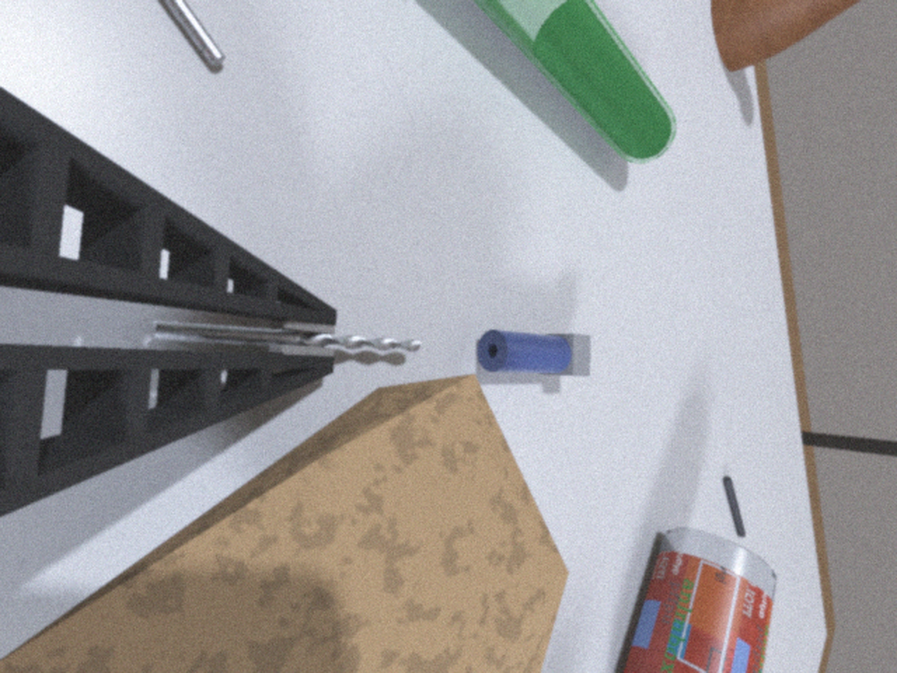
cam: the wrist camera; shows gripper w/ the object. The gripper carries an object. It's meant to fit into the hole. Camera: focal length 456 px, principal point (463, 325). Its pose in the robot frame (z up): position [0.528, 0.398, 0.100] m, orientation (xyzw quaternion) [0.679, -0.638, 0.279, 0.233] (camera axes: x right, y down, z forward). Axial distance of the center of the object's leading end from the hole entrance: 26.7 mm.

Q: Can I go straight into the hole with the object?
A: Yes. It's lined up and straight, so slide it straight in.

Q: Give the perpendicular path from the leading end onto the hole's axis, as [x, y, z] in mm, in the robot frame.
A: [0.0, 0.0, 0.2]

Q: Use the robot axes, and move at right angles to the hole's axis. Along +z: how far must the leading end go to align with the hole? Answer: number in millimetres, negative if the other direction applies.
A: 0.2

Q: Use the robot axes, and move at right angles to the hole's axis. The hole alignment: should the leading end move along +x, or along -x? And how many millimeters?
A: 0.0 mm

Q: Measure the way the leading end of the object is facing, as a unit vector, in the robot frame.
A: [0.00, -1.00, 0.00]

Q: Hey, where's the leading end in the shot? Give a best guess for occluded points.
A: (418, 346)

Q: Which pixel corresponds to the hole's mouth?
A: (492, 350)

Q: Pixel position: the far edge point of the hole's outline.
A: (486, 350)

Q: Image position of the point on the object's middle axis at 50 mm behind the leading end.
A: (193, 332)

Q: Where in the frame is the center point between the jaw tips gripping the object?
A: (327, 341)

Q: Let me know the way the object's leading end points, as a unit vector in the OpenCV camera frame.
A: [0.74, 0.08, 0.67]

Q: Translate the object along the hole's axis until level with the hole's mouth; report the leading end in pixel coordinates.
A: (491, 350)

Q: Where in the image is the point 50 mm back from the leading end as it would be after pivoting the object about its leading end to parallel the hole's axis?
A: (193, 333)
